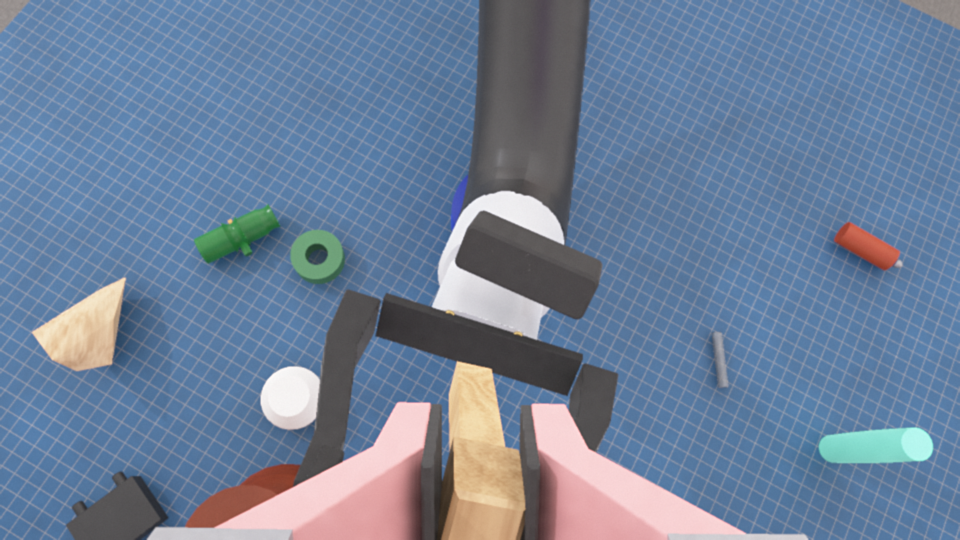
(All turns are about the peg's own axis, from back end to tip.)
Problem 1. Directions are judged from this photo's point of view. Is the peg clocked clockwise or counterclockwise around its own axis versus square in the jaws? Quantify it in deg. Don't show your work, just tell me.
13 degrees clockwise
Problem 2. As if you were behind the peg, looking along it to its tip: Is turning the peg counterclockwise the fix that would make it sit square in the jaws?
yes
